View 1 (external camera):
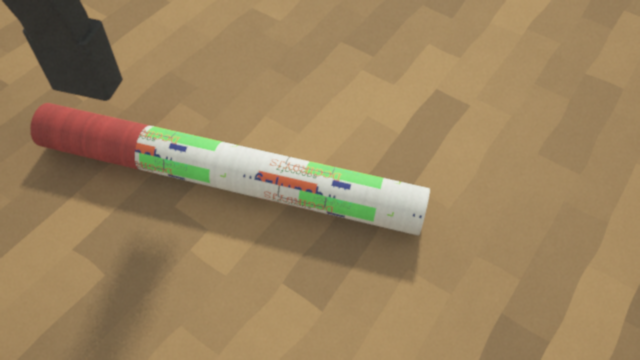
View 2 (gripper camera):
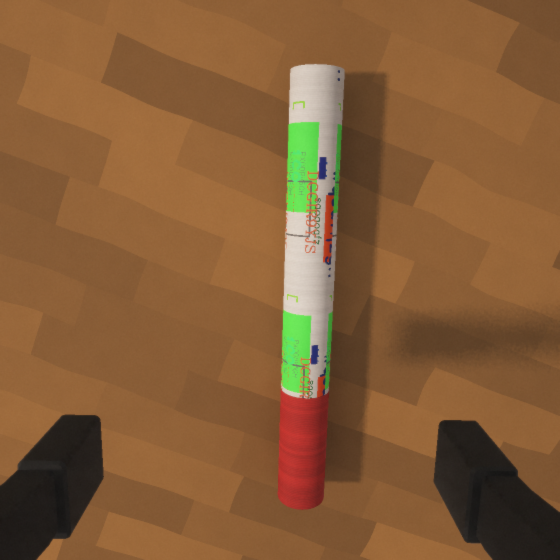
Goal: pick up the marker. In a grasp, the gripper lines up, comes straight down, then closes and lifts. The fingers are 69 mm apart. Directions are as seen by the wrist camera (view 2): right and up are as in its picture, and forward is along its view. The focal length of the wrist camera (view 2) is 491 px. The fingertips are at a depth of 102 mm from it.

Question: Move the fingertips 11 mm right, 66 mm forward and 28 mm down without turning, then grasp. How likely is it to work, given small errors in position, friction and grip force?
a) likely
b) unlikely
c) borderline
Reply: c

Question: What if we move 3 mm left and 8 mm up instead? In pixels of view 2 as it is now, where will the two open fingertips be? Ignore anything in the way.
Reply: [88, 411] and [420, 415]

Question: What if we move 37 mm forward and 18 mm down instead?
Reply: [150, 465] and [393, 468]

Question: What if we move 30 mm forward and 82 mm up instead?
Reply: [143, 101] and [399, 107]
